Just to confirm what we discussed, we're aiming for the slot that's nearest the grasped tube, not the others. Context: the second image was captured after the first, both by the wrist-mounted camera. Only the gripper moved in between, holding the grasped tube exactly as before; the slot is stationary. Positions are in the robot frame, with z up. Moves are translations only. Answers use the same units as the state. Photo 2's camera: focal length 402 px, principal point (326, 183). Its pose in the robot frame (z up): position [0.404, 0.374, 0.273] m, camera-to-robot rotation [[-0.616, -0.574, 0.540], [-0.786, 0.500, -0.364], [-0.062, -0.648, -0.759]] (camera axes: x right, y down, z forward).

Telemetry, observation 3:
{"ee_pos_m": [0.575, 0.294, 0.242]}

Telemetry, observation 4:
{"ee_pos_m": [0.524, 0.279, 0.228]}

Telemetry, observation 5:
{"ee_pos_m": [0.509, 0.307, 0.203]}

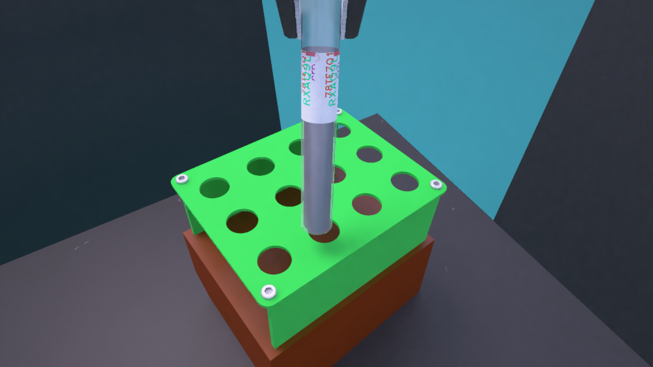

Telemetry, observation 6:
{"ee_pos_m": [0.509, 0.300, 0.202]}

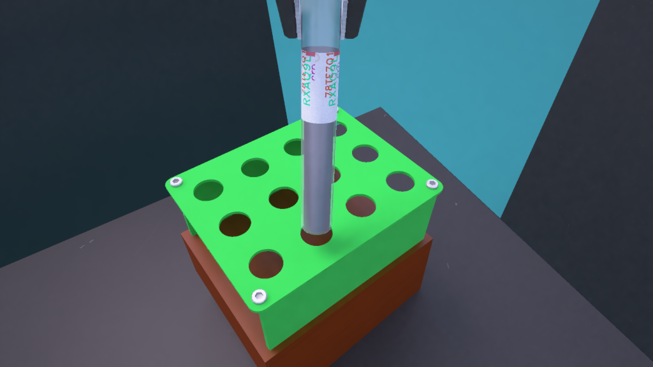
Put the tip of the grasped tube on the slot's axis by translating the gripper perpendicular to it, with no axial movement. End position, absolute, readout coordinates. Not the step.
[0.513, 0.297, 0.202]
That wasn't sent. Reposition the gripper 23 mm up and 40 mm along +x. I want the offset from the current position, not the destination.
[0.040, 0.000, 0.023]
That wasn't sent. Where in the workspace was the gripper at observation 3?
[0.575, 0.294, 0.242]
